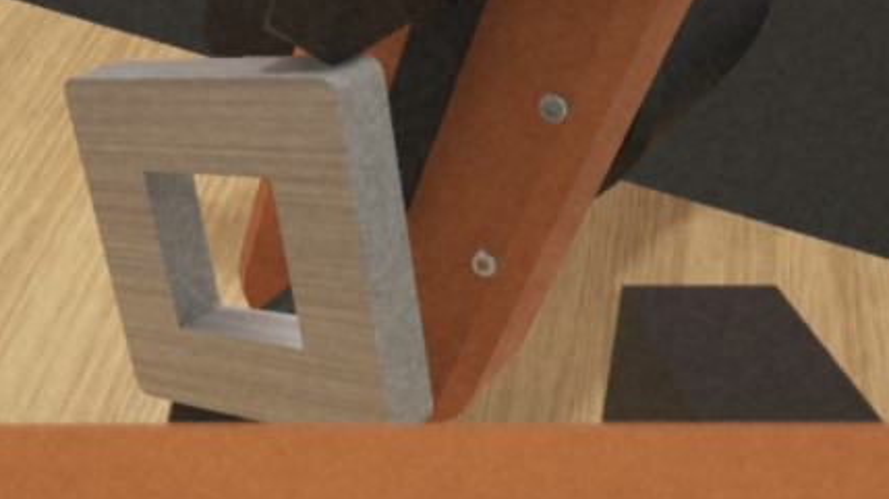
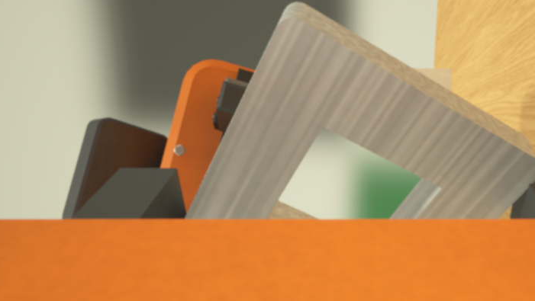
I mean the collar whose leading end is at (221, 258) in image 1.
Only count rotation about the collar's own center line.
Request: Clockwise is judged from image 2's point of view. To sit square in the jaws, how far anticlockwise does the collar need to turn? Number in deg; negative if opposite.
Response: 30.6
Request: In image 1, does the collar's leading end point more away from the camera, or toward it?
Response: Toward
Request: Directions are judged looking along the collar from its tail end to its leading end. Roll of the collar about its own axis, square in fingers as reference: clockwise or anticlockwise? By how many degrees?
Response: Clockwise, 30.6 degrees
